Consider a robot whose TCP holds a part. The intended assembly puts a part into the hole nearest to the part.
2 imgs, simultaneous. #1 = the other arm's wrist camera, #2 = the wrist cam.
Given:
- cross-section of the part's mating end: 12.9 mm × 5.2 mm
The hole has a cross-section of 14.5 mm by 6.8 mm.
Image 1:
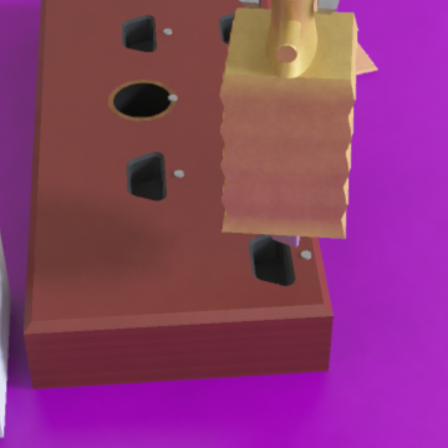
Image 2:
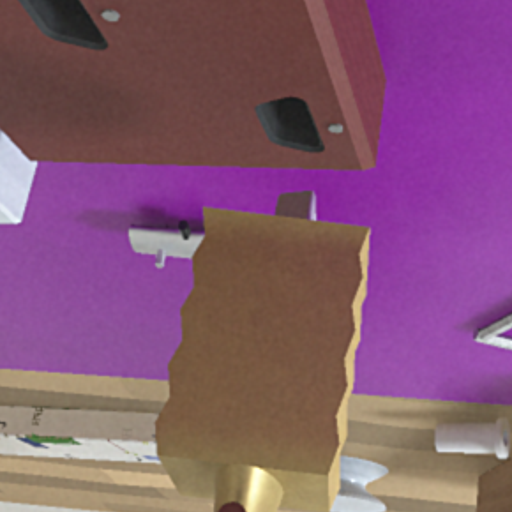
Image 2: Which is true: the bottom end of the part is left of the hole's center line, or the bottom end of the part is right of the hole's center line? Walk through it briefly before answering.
Tip at (297, 209), hole at (289, 125)
Gap along the axis ≈ 11.6 mm
Pushed straight in, it lands at (308, 138)
Its miss has a component of 21.5 px right
Scale that way ≈ 6.98 px/mm
Offset = 21.5 / 6.98 = 3.1 mm
Answer: Right
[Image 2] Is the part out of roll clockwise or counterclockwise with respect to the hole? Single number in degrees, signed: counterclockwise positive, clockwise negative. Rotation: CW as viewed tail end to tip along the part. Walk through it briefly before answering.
Across its tip, its midline runs from (280, 207) to (315, 211)
Matched to the hole, that would run from (280, 209) to (314, 210)
So it's rolled about 10° clockwise
Answer: -10
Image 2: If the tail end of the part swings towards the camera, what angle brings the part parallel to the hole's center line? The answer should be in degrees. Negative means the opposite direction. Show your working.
Tip at (297, 209)
30 mm back along its center line: (261, 414)
If it were straight, that would be at (265, 417)
The difference has a component of 2.4 px closer to the camera
At about 1.85 px/mm, that's 2.4 / 1.85 = 1.3 mm
Its tail end leans asin(1.3 / 30) = 2° that way, so its tip points farther from the camera
Answer: -2
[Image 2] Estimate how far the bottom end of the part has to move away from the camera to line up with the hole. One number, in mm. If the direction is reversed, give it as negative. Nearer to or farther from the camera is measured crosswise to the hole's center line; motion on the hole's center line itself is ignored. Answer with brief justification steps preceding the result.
Image 2: tip at (297, 209), hole at (289, 125)
Image 1: tip at (286, 225), hole at (271, 257)
Let g be the gap along the axis, d the offset away from image 2's camera, and s the offset to the right in image 2
s ≈ 3.1 mm
In image 2 it looks 11.4 mm out along the axis: 0.87 g + 0.49 d - 0.01 s = 11.4
In image 1 it looks 6.2 mm out along the axis: 0.72 g - 0.69 d - 0.11 s = 6.2
Solving: g = 11.6 mm, d = 2.7 mm
Answer: -2.7
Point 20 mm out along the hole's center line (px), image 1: (273, 179)
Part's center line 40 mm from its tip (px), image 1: (291, 38)
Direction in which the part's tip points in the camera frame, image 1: [0.01, 0.75, 0.66]
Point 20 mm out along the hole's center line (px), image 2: (268, 253)
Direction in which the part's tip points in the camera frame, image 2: [0.10, -0.88, 0.46]
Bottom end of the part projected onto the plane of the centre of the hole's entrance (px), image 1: (284, 269)
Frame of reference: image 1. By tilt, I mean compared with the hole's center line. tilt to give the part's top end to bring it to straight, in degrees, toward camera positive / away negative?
+3°
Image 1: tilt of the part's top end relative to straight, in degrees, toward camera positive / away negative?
-3°
